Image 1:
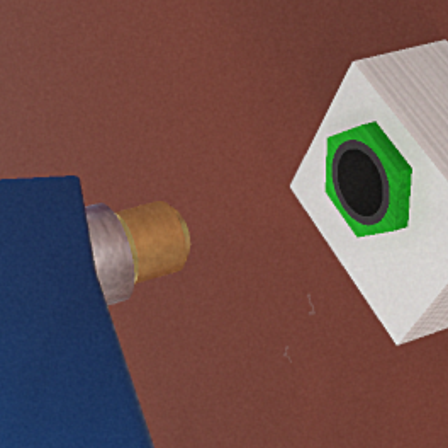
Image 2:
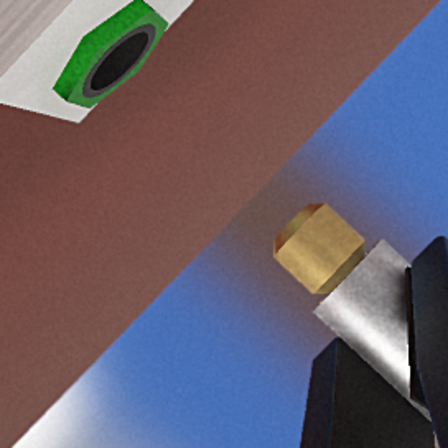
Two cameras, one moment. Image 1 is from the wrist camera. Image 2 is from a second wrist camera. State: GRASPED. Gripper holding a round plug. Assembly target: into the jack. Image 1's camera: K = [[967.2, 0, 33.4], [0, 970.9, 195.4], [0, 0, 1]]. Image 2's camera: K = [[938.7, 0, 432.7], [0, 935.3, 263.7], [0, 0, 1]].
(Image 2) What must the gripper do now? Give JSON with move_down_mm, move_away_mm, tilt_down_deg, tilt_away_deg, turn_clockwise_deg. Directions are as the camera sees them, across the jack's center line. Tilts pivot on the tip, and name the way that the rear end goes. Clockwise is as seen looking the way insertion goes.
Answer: {"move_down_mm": -0.1, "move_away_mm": -0.1, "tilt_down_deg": 0, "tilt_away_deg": 0, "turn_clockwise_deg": 0}
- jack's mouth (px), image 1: [359, 182]
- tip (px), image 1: [177, 233]
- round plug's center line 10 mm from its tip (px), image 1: [130, 246]
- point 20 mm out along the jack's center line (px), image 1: [276, 206]
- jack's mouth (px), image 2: [119, 61]
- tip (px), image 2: [291, 222]
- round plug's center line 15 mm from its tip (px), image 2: [351, 278]
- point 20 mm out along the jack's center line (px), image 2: [202, 138]
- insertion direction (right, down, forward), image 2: [-0.72, -0.68, -0.07]
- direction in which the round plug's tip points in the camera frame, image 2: [-0.72, -0.69, -0.08]
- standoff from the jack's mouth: 42.2 mm
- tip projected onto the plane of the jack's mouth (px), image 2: [119, 61]
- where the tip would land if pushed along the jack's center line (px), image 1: [359, 182]
